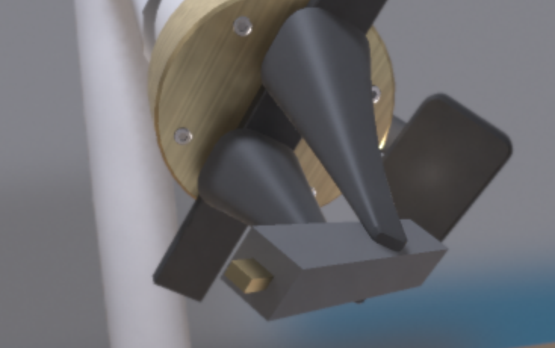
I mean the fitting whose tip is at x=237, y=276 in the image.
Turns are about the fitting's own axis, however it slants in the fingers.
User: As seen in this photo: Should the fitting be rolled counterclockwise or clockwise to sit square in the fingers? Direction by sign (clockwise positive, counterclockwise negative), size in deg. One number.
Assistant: 0
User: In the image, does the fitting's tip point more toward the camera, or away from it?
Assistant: toward
